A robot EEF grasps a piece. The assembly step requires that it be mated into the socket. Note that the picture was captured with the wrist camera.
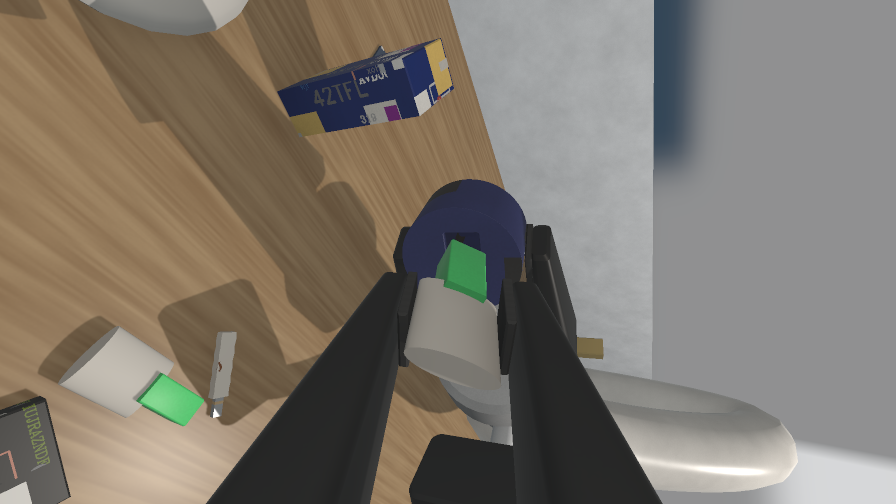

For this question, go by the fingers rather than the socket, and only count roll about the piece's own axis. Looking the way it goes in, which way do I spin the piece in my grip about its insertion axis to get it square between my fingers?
Counterclockwise

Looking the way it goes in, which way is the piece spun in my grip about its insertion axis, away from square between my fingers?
Clockwise

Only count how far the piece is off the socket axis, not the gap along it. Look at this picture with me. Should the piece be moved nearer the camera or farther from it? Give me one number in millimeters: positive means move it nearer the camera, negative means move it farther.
-2.3 mm

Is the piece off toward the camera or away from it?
toward

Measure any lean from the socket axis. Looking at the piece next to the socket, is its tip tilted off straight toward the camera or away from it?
Its tip is tilted off away from the camera.

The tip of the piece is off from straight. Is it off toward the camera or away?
away

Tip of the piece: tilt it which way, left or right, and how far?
9° to the right

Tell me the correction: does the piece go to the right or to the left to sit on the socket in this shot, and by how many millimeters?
To the left, 0.9 millimeters

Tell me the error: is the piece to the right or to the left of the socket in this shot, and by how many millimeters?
To the right, 0.9 millimeters

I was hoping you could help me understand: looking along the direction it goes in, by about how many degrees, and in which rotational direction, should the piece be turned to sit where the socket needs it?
33° counterclockwise

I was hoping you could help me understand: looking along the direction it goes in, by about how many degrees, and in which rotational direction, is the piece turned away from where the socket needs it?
33° clockwise

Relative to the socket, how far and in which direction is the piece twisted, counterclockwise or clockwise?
It's twisted 33° clockwise.
